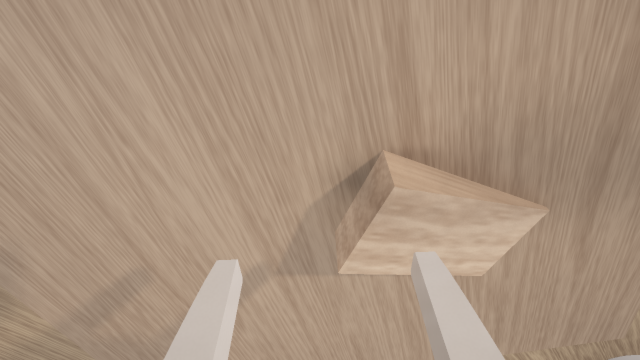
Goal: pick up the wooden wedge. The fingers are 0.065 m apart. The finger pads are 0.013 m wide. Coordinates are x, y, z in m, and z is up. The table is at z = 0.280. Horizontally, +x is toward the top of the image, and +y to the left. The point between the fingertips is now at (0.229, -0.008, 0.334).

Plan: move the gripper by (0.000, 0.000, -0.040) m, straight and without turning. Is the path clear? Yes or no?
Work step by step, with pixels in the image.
Path of the gripper's tip: (326, 265) to (323, 197)
Height above the table: 0.054 m to 0.014 m
After 0.027 m, a finger hits the wooden wedge at (399, 205).
Answer: No

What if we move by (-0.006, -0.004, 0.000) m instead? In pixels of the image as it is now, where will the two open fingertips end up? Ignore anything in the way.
(251, 279) and (419, 272)

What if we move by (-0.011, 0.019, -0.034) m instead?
(215, 226) and (352, 221)

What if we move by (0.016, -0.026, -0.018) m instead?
(308, 206) and (473, 199)
